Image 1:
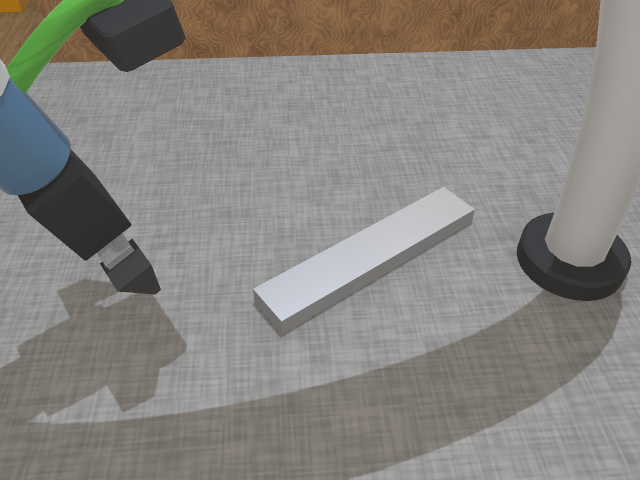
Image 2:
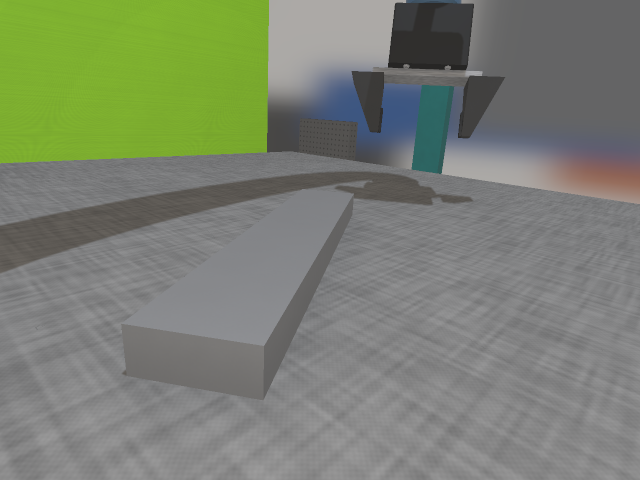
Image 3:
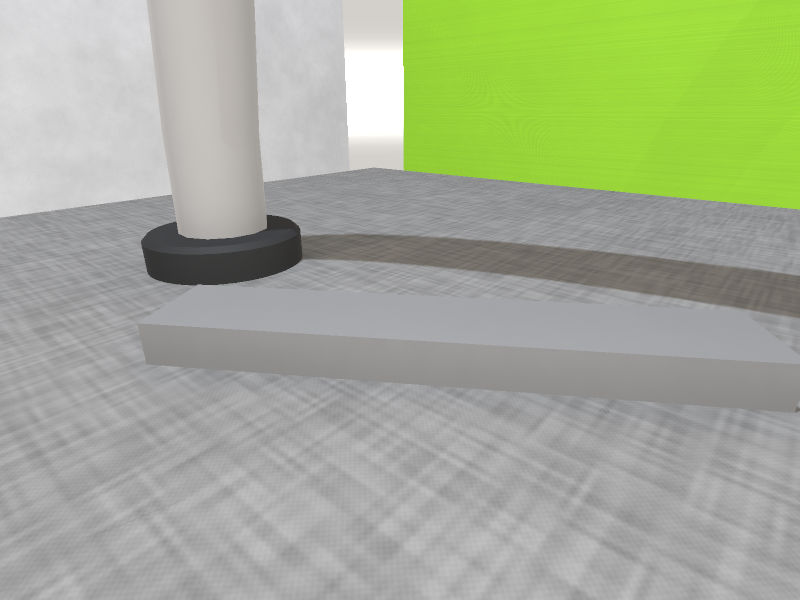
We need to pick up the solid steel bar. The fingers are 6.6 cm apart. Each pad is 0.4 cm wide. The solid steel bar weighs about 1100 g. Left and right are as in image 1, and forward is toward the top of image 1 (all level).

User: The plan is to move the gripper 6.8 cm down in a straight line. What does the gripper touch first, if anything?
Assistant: The table
